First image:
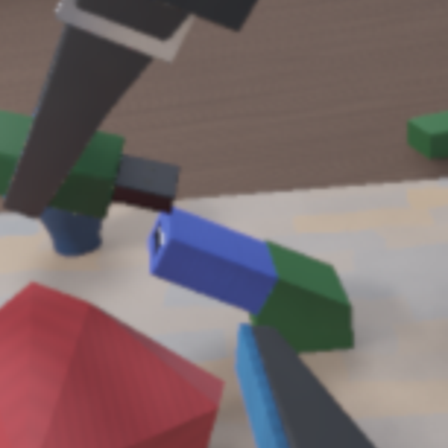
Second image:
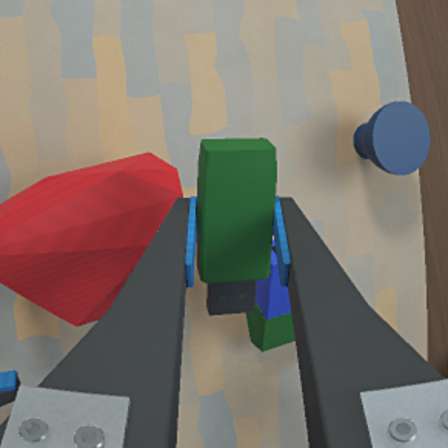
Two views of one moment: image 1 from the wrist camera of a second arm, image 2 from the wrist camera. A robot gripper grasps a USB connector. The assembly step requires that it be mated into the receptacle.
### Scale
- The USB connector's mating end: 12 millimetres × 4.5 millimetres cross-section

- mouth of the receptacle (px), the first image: (157, 238)
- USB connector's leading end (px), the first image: (176, 190)
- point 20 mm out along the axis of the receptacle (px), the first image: (81, 208)
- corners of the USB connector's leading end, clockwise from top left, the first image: (180, 165), (175, 197), (171, 216), (176, 183)
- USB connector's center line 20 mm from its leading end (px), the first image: (77, 168)
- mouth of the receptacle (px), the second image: (290, 246)
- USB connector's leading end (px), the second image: (230, 309)
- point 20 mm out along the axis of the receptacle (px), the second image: (295, 198)
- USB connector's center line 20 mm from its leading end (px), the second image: (233, 244)
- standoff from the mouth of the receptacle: 8.8 mm
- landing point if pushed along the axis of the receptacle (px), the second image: (229, 330)
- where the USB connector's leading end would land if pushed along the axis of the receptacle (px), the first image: (216, 206)
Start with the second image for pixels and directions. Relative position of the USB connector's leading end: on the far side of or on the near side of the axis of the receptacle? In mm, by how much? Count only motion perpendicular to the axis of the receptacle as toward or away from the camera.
37.6 mm to the near side
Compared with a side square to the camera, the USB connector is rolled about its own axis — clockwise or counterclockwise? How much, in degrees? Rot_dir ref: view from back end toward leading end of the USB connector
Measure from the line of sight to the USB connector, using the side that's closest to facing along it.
13° counterclockwise
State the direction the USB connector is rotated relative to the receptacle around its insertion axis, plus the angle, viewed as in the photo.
clockwise, 10°
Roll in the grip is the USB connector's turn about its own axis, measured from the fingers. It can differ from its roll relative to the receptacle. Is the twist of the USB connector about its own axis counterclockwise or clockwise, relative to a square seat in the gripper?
counterclockwise
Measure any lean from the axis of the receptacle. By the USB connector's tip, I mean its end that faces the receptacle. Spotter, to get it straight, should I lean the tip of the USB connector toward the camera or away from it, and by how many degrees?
Away from the camera, 14°
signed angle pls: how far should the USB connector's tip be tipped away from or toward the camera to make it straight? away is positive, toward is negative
+14°
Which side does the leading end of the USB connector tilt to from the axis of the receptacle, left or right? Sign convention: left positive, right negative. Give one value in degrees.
0
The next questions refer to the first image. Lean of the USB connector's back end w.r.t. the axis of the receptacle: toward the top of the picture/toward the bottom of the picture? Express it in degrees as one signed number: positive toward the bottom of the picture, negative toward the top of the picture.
9
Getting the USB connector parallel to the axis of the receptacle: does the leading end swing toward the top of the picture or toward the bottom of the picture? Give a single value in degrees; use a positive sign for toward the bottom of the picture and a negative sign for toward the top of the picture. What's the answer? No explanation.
9
